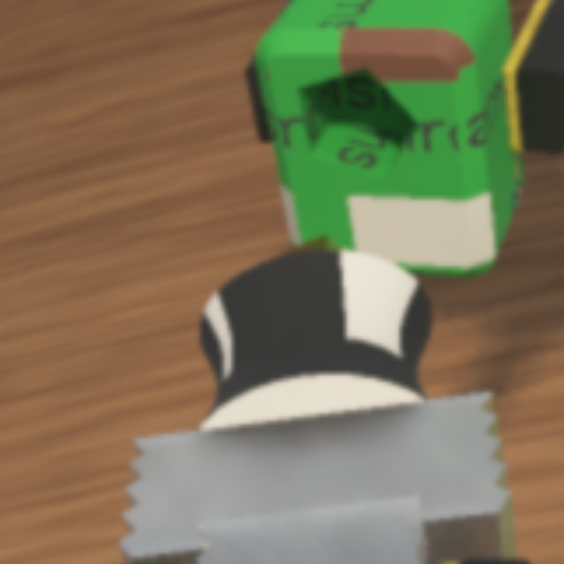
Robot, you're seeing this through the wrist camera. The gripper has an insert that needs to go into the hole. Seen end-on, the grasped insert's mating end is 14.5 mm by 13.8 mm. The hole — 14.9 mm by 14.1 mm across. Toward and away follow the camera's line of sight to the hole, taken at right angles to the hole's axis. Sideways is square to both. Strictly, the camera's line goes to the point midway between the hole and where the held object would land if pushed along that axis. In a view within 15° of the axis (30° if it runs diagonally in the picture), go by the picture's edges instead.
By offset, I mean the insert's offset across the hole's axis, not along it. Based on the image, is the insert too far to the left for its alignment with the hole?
No
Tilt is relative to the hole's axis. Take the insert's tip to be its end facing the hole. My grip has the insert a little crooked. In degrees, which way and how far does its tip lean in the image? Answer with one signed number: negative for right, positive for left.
14°
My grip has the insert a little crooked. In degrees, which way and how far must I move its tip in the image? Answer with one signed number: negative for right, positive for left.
-14°
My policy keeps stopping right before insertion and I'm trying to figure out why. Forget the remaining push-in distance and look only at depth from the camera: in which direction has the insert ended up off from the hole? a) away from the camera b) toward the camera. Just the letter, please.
a
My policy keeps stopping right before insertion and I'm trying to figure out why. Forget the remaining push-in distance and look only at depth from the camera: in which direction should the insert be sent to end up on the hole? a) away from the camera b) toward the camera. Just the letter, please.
b
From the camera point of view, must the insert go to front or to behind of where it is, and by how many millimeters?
To front, 7 mm
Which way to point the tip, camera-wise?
Toward the camera.
